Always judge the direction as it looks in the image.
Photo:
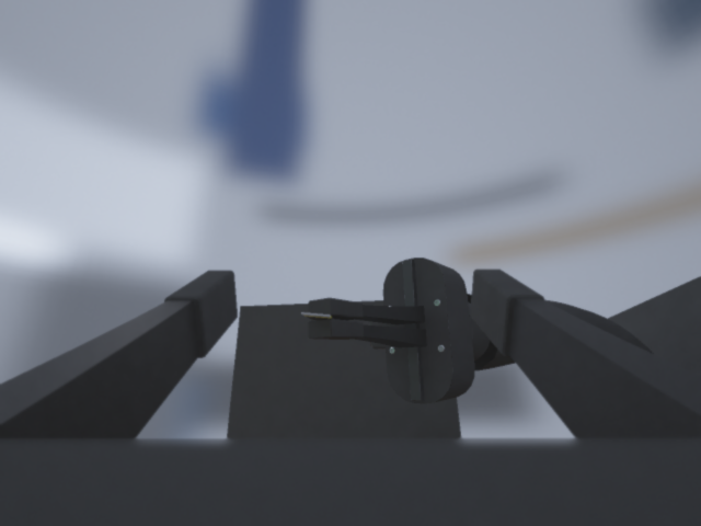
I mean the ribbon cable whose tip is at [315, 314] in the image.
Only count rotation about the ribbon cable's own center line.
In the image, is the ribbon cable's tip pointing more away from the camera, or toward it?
toward

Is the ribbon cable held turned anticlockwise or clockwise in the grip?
clockwise
